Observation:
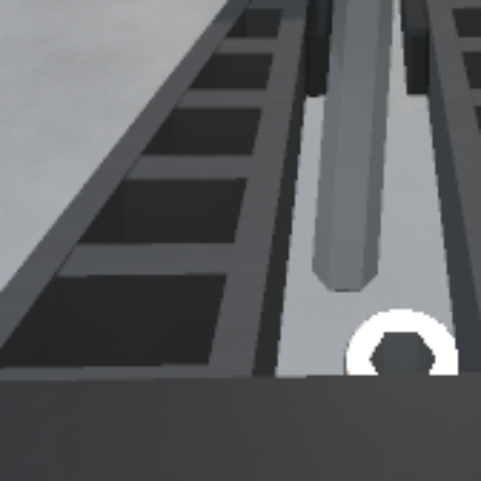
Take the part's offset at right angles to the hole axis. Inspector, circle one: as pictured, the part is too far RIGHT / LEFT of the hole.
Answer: Left
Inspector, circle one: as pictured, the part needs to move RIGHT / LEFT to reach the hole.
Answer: Right
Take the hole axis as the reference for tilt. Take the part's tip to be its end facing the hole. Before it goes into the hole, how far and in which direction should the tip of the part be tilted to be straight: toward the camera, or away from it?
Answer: 12° away from the camera
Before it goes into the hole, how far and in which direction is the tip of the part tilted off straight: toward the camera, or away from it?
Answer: 12° toward the camera
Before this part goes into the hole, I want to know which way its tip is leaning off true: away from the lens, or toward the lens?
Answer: Toward the lens
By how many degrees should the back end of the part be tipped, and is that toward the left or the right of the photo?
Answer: 3°, toward the left.
